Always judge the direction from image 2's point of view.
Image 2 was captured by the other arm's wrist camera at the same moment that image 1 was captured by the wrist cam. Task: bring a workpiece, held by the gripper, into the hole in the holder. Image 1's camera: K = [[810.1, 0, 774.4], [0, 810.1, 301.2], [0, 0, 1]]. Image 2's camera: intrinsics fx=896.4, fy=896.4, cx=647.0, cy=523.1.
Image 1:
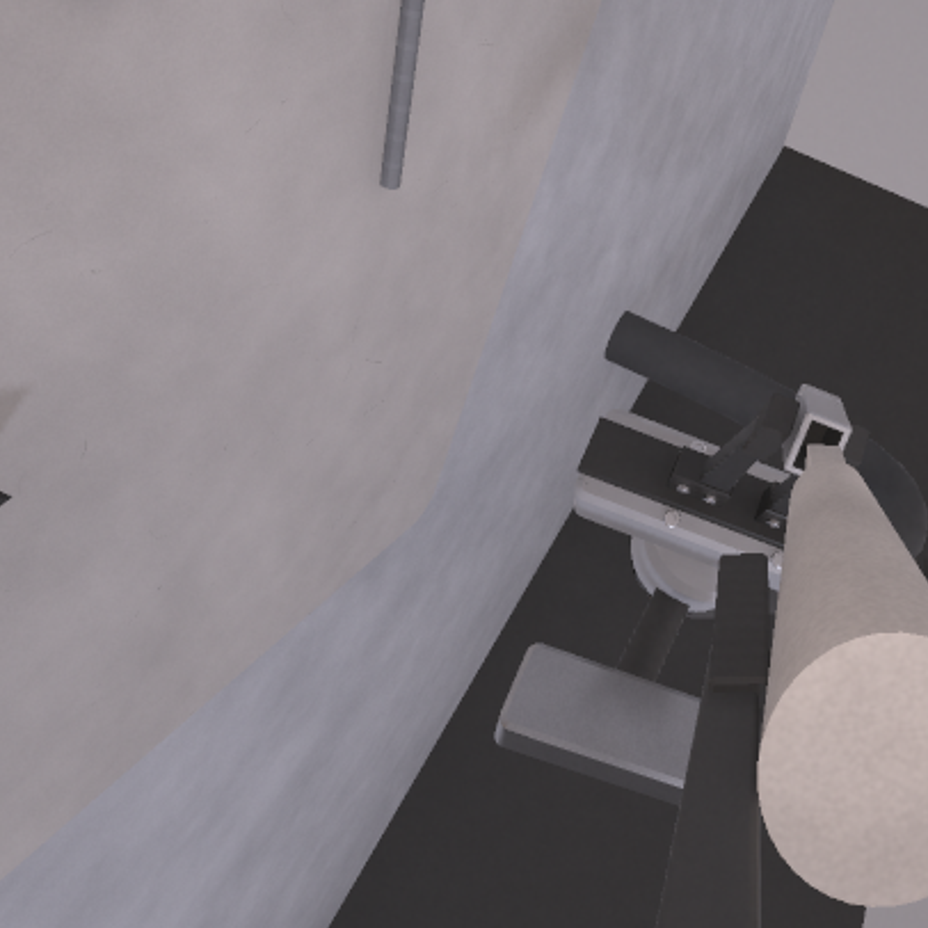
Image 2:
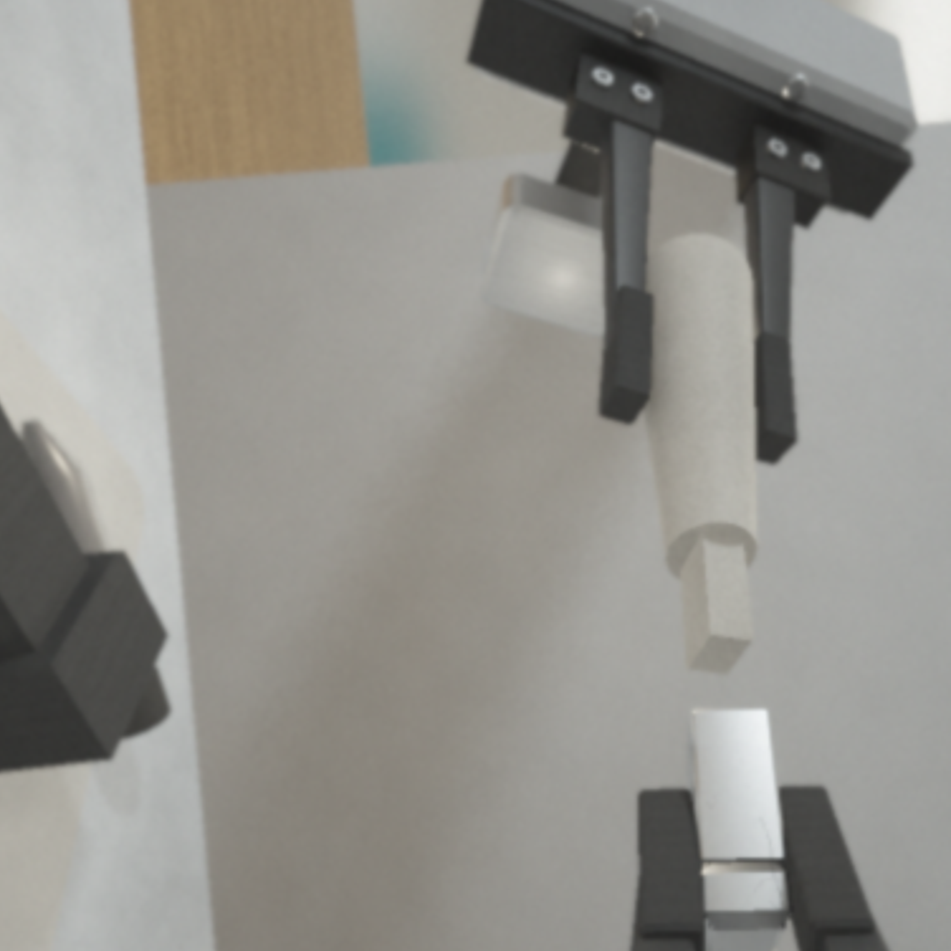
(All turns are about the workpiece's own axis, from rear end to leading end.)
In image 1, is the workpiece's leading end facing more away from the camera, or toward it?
away
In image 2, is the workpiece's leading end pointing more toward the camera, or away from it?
toward
